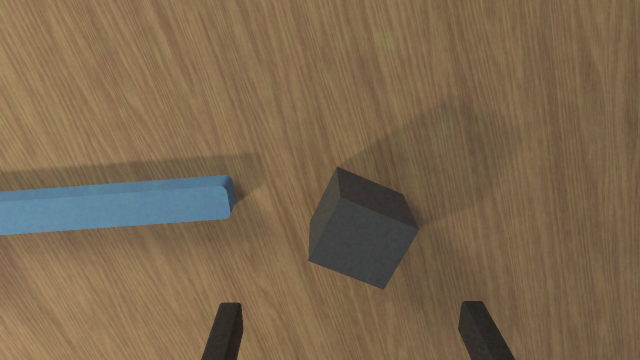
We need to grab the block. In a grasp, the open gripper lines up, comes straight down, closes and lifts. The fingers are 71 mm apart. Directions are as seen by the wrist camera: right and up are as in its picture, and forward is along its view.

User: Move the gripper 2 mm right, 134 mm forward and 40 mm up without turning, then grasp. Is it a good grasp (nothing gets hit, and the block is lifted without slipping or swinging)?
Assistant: No.

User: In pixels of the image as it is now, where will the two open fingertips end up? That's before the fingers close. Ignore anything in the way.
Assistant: (282, 187) and (393, 186)

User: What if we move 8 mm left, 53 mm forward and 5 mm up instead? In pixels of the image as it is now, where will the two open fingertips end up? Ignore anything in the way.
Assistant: (245, 269) and (402, 268)

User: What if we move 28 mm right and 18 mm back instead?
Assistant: (328, 336) and (575, 335)

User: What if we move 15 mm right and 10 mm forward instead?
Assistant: (290, 307) and (492, 306)

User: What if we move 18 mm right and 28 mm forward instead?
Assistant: (300, 294) and (480, 292)
